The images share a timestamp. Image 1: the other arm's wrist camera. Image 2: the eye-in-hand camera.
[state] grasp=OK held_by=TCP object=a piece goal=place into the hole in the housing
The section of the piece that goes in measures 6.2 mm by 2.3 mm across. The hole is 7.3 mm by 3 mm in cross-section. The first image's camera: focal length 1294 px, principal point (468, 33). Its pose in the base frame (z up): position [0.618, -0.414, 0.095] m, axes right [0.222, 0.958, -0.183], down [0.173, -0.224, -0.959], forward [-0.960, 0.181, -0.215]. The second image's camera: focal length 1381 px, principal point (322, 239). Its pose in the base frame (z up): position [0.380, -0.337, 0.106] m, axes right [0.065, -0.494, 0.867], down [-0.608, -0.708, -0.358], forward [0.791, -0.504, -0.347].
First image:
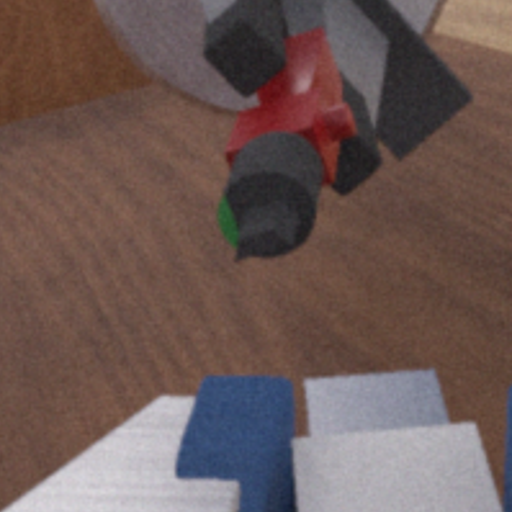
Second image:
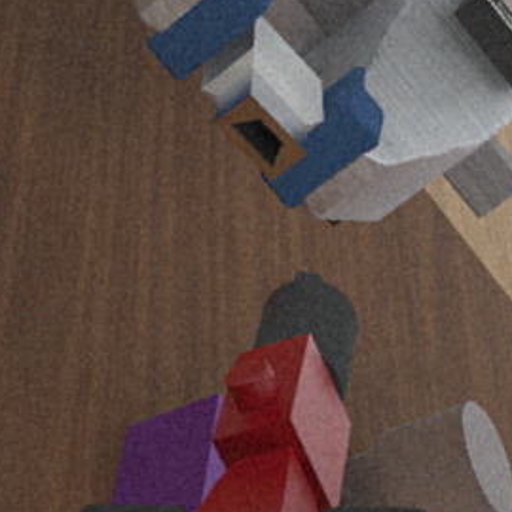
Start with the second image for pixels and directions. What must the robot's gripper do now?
Swing the piece's back end 7° to the right and 4° further from the camera, pivoting on its tip. Turn it 18° anticlockwise, as seen from its back end. Shift the piece 6.4 mm to the left and 5.1 mm nearer to the camera. Then push it straight in.
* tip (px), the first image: (259, 243)
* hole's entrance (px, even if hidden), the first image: (370, 406)
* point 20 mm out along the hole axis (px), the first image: (347, 284)
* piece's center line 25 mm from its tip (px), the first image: (282, 152)
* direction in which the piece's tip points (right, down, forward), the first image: [0.04, 0.27, -0.96]
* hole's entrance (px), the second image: (261, 138)
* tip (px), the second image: (317, 290)
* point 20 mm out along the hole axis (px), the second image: (258, 219)
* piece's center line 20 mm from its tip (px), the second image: (294, 389)
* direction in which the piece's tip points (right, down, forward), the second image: [0.10, -0.44, 0.89]
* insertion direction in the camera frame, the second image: [-0.02, -0.51, 0.86]
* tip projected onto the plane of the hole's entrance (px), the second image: (313, 176)
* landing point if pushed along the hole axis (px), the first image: (269, 398)
